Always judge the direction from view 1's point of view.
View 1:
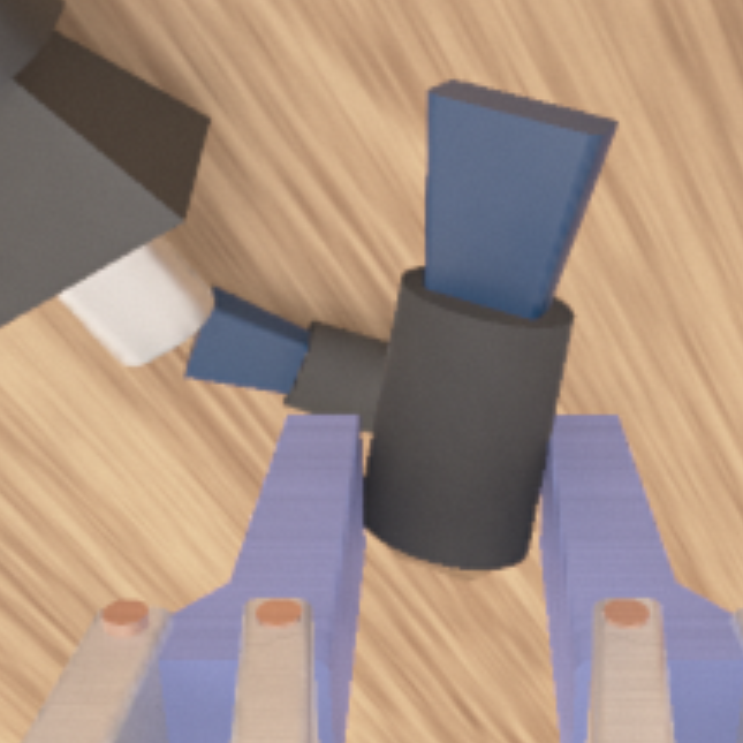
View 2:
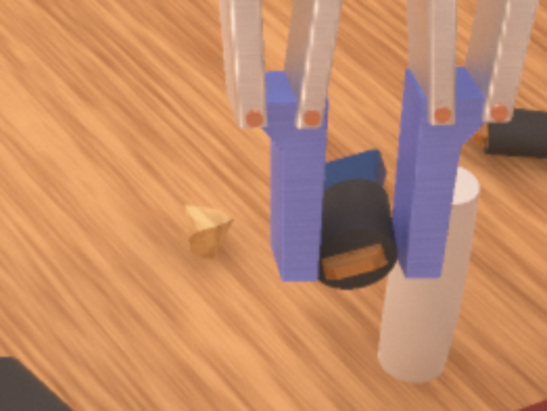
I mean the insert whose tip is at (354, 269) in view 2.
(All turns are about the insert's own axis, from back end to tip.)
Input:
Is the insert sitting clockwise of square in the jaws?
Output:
yes
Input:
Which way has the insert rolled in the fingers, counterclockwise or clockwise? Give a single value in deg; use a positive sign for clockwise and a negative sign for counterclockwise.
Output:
21
